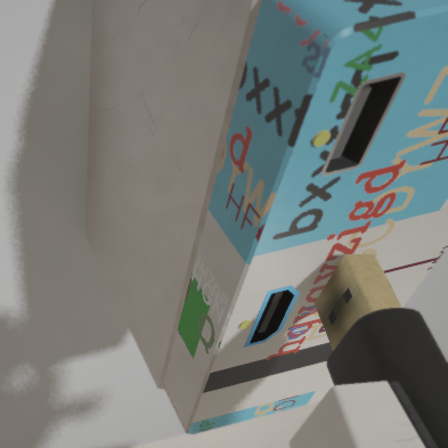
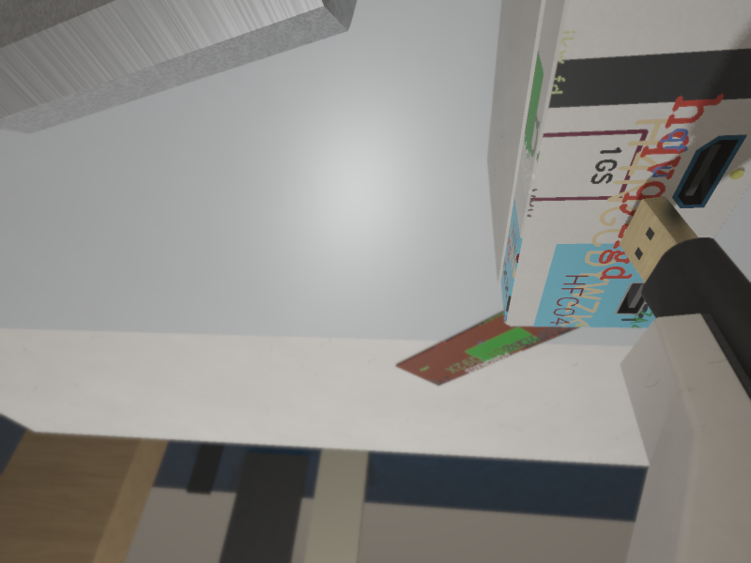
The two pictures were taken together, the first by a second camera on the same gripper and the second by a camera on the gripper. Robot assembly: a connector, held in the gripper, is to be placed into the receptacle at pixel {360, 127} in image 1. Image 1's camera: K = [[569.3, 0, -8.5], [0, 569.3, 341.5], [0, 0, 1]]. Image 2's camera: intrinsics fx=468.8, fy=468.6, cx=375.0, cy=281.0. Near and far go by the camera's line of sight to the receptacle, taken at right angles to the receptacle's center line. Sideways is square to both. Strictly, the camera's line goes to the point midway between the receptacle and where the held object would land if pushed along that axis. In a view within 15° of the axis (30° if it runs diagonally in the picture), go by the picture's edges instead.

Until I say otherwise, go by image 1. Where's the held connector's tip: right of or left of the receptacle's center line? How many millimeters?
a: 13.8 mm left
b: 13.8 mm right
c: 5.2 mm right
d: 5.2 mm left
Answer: a
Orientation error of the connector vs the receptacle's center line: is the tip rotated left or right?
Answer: right
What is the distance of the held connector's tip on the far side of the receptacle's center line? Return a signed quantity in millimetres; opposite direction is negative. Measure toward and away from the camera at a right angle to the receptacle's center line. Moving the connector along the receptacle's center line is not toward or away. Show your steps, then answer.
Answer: Image 1: tip at (342, 279), receptacle at (360, 127)
Image 2: tip at (640, 220), receptacle at (634, 298)
Let g be the gap along the axis, d the offset away from image 1's camera, and s the offset to the right in image 1
s ≈ -13.8 mm
In image 1 it looks 16.2 mm out along the axis: 0.81 g + 0.59 d + 0.06 s = 16.2
In image 2 it looks -14.2 mm out along the axis: 0.84 g - 0.52 d + 0.17 s = -14.2
Solving: g = 2.0 mm, d = 26.1 mm
So: +26.1
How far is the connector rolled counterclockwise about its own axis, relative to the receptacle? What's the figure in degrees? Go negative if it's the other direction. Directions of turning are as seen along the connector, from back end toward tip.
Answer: -3
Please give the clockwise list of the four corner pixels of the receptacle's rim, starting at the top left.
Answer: (362, 84), (402, 75), (358, 165), (323, 173)
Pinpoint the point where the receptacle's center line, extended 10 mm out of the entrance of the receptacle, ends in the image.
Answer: (414, 177)
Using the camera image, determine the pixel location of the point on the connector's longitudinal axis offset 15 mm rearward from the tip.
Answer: (377, 356)
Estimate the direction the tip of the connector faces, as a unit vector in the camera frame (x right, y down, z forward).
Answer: [0.02, -0.81, 0.58]
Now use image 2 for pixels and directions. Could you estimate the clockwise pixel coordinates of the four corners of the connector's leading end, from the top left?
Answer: (641, 198), (665, 194), (639, 240), (618, 244)
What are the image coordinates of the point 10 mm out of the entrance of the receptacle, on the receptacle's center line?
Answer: (645, 335)
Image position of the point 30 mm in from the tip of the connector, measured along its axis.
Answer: (740, 357)
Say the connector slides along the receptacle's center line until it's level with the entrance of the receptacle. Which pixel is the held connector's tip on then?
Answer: (637, 213)
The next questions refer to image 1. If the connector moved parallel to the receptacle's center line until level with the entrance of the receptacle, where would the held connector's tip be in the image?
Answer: (334, 270)
